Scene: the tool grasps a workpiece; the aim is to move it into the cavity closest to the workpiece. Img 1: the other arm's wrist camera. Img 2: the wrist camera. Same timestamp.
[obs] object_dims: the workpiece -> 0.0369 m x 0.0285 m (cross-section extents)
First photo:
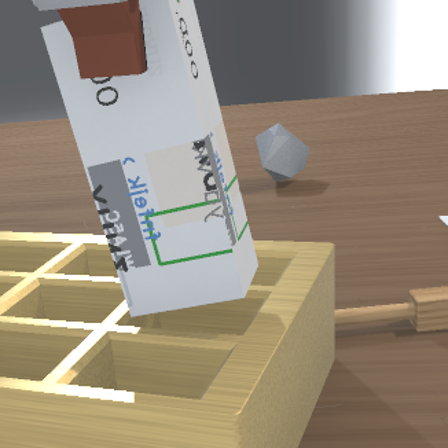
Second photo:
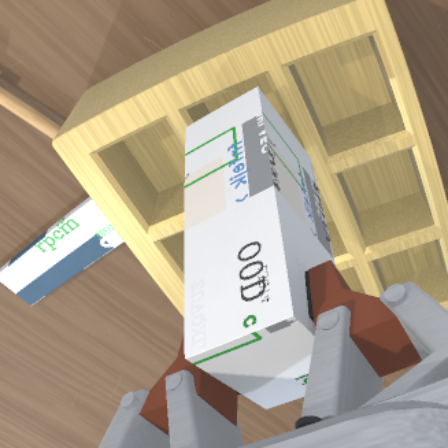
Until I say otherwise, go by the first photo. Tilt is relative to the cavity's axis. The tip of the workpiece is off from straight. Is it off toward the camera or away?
toward

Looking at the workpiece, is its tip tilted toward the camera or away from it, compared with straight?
toward

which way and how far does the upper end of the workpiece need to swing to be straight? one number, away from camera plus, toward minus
-4°

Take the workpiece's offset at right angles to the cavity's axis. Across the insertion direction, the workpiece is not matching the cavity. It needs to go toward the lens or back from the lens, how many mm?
Back from the lens, 2.1 mm.

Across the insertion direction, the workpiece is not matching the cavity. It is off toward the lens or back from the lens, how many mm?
Toward the lens, 2.1 mm.

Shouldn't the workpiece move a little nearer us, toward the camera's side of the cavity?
No

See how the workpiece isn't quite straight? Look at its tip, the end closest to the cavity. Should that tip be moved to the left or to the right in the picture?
Left

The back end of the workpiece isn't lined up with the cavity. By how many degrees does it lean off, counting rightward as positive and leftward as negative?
-10°

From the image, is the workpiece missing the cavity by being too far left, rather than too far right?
No

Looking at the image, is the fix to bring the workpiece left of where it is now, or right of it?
The fix is to bring it left.

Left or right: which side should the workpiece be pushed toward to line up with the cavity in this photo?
left

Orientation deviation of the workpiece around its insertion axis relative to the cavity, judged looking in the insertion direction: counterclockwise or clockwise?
counterclockwise

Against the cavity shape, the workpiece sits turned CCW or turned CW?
CCW

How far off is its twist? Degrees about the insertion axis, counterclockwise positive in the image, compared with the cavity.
+7
